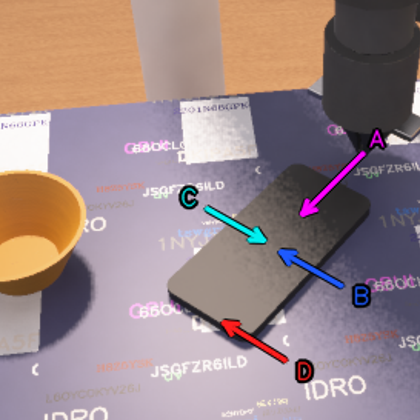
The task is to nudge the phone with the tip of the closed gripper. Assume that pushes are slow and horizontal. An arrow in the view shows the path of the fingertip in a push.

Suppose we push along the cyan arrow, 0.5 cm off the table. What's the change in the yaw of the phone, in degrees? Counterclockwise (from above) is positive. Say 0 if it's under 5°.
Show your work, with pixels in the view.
The push goes from (207, 208) to (263, 240).
In the view, it goes mostly right.
The center of mass is at (273, 246).
The push's line passes through the center of mass.
Pushing right, through the center of mass, slides it with almost no turn.
Answer: 0
